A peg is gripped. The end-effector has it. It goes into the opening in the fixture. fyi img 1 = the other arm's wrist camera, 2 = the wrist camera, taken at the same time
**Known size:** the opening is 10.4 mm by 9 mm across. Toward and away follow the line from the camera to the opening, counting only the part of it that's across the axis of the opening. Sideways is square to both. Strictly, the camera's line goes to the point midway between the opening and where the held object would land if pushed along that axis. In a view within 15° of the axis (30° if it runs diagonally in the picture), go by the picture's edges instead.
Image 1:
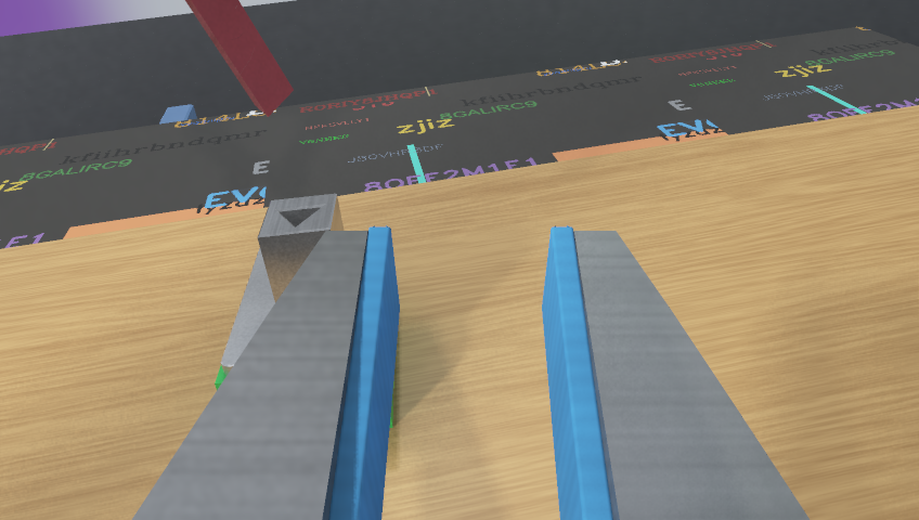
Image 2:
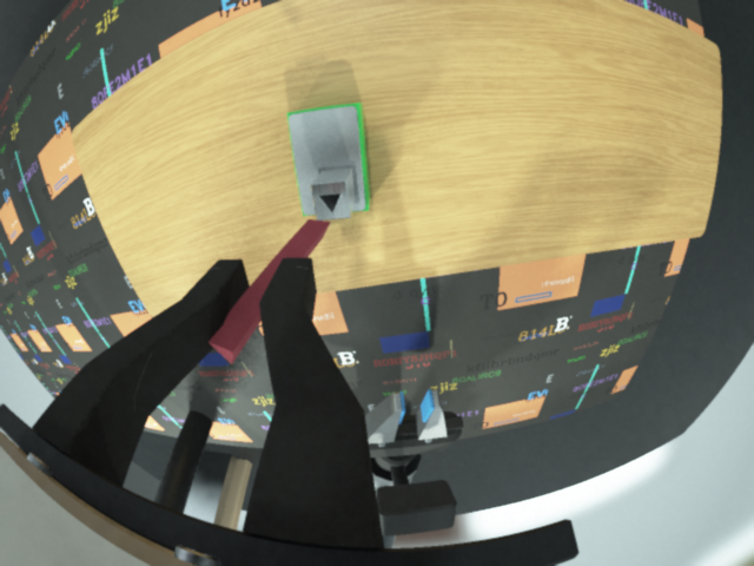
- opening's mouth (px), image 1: x=298, y=213
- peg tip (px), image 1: x=272, y=104
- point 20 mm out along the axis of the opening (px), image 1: x=279, y=132
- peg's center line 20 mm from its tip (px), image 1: x=216, y=18
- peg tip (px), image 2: x=320, y=226
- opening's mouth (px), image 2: x=330, y=201
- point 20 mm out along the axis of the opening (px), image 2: x=322, y=216
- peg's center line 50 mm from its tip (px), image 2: x=243, y=325
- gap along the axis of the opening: 26.8 mm
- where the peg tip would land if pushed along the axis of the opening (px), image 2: x=331, y=204
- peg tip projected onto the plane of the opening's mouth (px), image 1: x=298, y=216
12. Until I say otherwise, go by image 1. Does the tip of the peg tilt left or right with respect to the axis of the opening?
right
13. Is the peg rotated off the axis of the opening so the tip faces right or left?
right
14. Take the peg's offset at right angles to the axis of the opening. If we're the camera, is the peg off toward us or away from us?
toward us
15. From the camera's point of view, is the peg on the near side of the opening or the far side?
The near side.
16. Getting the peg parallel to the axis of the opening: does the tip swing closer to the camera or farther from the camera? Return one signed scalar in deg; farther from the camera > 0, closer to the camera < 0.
-4
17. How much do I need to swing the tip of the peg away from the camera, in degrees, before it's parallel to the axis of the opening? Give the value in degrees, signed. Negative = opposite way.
-4
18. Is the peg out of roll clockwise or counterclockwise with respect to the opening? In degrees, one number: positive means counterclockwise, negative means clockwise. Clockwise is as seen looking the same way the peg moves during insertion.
-4
